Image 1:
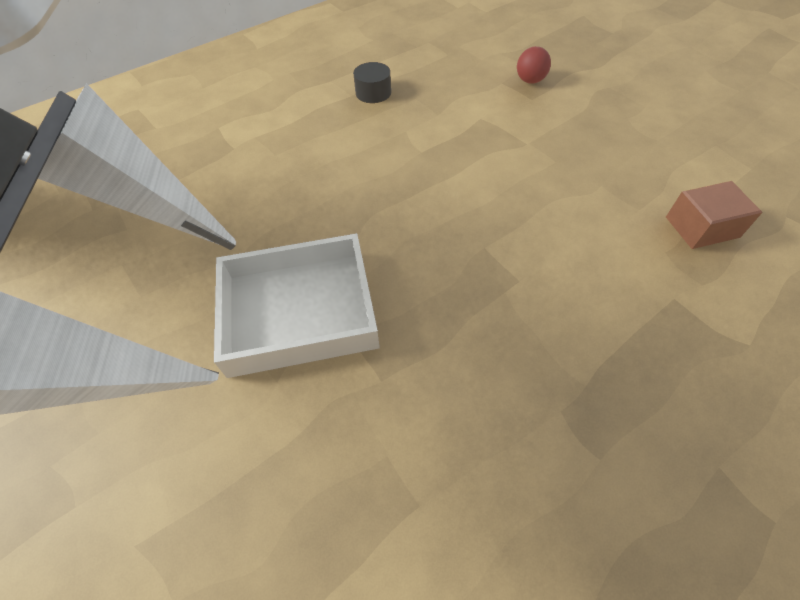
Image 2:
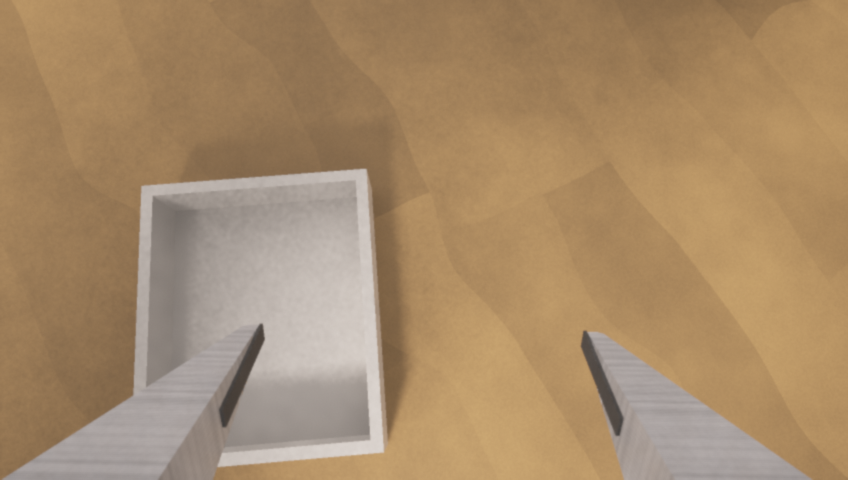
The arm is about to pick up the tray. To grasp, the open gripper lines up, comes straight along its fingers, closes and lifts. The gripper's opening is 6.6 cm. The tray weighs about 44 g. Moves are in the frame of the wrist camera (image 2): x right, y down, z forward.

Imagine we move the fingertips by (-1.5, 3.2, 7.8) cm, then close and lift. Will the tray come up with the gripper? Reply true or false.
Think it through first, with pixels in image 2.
Open fingertips: (284, 385) and (474, 389)
Their height above the table: 1.1 cm
Way in: clear.
The fingers overlap it by 1.6 cm from their tips.
Width at the pads: 0.4 cm
Once gripped, the pads press on it head-on.
Weight: about 44 g
Center of mass: (267, 316)
The pads can hold that.
Answer: true
